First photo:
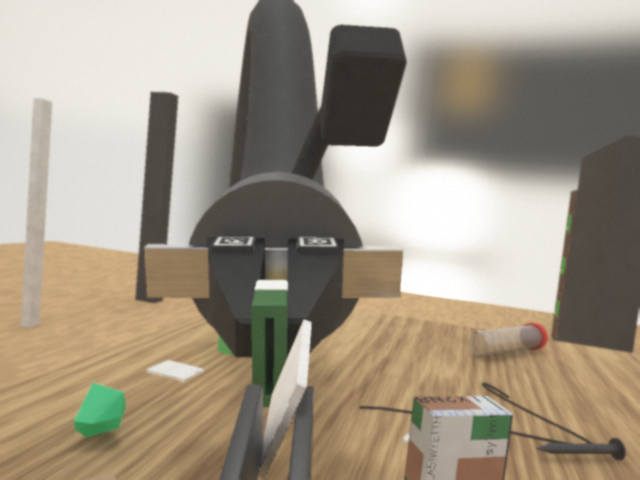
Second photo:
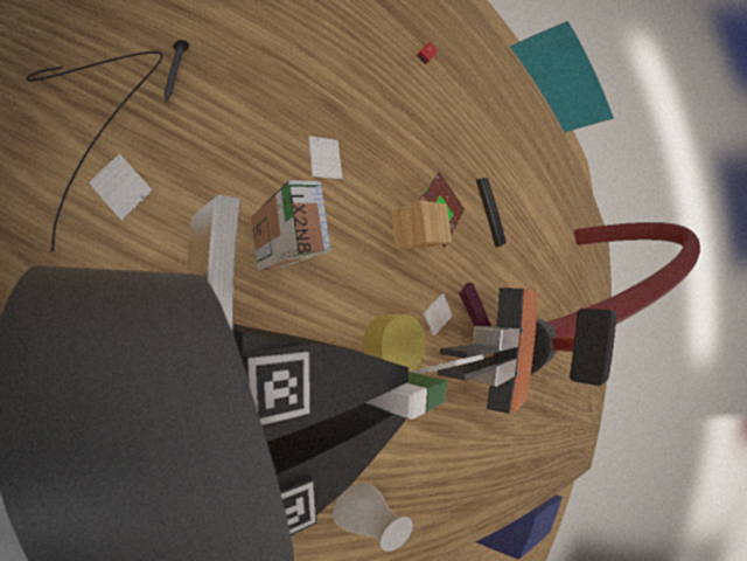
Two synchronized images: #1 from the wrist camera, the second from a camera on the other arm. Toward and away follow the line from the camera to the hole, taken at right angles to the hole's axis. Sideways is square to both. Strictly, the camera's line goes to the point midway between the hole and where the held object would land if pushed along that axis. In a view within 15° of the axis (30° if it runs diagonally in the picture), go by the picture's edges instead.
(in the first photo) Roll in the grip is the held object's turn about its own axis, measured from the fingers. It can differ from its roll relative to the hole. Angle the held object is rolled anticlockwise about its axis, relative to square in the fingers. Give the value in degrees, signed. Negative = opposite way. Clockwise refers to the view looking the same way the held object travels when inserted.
-21
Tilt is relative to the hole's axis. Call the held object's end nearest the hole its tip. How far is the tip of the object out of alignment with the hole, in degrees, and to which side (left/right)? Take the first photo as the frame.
4 degrees, right
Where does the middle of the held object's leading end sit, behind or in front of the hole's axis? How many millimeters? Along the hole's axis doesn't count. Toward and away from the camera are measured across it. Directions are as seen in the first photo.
in front, 4 mm
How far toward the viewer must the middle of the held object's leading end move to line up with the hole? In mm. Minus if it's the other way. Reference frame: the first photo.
-4
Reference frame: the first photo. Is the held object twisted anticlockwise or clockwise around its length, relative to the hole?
clockwise
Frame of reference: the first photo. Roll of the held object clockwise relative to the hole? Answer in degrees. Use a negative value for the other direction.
21
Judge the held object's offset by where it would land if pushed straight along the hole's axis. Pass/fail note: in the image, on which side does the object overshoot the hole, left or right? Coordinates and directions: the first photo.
Right
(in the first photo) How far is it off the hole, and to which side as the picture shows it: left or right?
6 mm to the right
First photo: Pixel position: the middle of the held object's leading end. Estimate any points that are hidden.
[291, 358]
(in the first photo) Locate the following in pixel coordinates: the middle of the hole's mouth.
[269, 357]
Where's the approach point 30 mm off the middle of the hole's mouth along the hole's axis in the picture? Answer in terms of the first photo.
[264, 418]
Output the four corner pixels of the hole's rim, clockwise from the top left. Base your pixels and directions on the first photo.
[265, 318], [273, 318], [273, 395], [265, 395]
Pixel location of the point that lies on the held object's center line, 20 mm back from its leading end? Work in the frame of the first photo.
[285, 400]
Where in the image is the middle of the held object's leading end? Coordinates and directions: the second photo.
[432, 368]
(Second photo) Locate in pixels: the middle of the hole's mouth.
[414, 383]
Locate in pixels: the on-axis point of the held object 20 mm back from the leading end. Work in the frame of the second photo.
[452, 364]
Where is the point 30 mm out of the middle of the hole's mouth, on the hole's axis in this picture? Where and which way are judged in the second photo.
[448, 371]
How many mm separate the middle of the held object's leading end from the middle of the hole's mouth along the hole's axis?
8 mm
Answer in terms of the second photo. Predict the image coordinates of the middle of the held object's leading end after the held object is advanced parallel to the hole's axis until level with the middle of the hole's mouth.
[422, 371]
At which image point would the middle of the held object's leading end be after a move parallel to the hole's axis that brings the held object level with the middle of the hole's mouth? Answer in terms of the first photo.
[291, 345]
